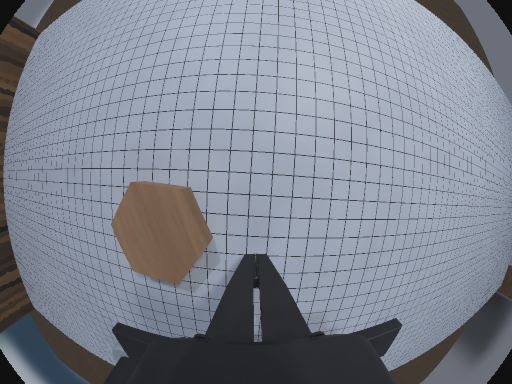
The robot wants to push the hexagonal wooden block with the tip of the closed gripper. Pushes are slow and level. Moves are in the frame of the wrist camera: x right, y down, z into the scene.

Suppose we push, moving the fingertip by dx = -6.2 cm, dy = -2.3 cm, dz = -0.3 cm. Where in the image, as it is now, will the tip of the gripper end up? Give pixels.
(176, 227)

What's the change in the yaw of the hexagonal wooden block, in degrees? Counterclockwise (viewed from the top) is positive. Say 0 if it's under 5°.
13
